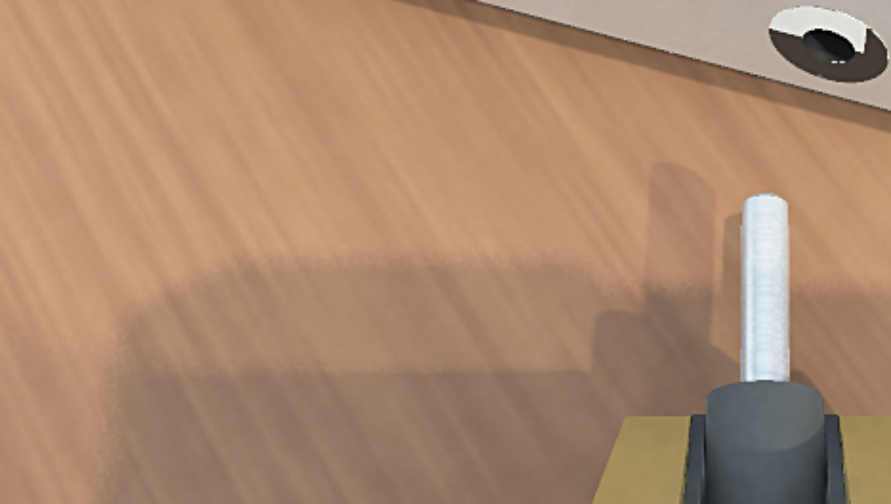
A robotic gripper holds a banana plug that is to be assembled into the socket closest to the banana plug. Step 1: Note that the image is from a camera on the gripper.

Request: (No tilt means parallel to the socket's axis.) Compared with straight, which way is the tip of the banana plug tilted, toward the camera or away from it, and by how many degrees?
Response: Away from the camera, 3.4°
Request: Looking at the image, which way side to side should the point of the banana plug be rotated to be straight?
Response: Right
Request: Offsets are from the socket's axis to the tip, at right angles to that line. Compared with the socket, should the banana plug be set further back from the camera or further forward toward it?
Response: Further forward
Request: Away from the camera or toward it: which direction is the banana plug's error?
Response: Away from the camera.
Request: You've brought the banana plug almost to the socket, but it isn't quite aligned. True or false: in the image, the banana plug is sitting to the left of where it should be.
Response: True
